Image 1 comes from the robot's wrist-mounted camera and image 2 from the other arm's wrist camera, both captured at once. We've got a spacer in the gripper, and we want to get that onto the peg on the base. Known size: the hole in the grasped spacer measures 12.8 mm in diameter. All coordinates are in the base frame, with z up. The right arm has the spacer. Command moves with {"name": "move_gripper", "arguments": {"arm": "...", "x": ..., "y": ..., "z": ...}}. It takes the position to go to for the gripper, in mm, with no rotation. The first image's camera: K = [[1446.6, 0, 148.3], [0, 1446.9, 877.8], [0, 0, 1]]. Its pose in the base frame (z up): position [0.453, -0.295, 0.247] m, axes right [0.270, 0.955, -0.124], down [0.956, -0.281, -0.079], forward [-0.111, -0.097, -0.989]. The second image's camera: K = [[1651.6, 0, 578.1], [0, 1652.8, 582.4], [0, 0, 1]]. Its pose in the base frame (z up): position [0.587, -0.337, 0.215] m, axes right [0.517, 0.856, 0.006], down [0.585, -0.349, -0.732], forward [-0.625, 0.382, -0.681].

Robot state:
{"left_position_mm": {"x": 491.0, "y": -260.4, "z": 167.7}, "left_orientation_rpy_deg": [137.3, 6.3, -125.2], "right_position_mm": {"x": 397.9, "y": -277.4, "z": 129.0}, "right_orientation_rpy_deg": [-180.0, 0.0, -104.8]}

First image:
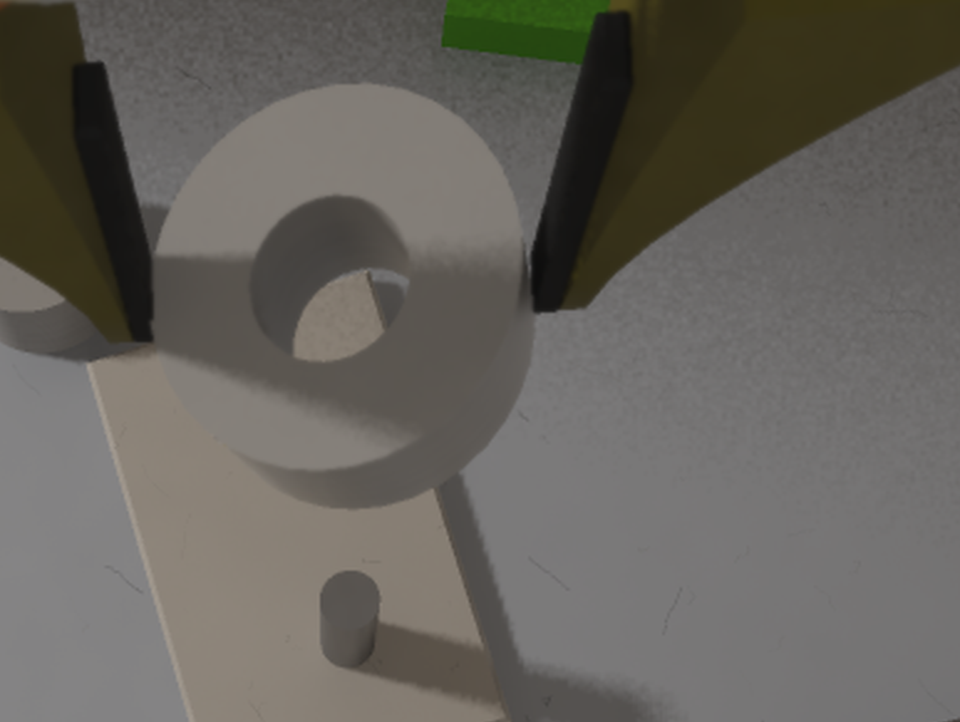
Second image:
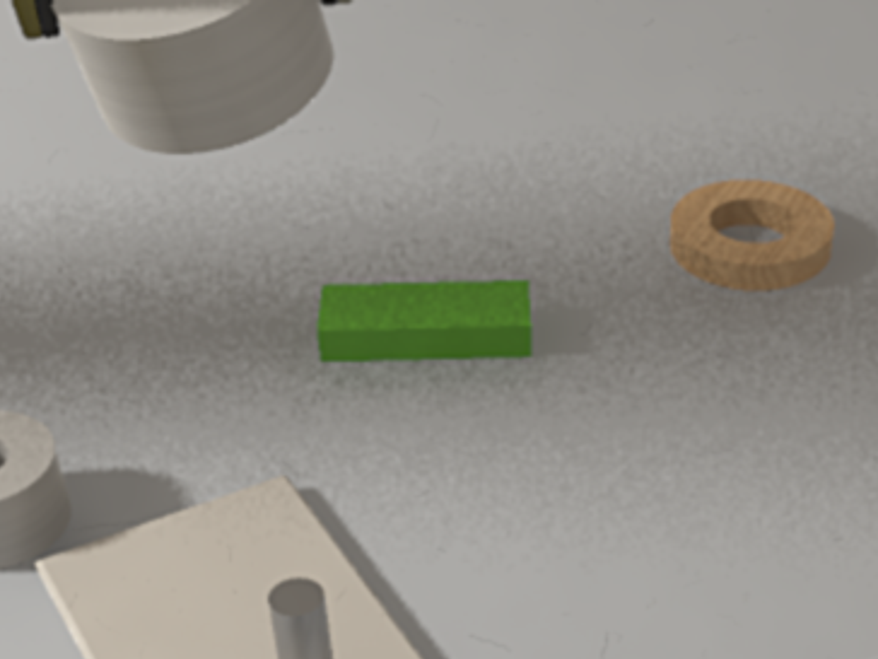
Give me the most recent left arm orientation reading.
[137.3, 6.3, -125.2]

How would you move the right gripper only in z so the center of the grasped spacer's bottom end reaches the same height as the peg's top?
{"name": "move_gripper", "arguments": {"arm": "right", "x": 397.9, "y": -277.4, "z": 39.3}}
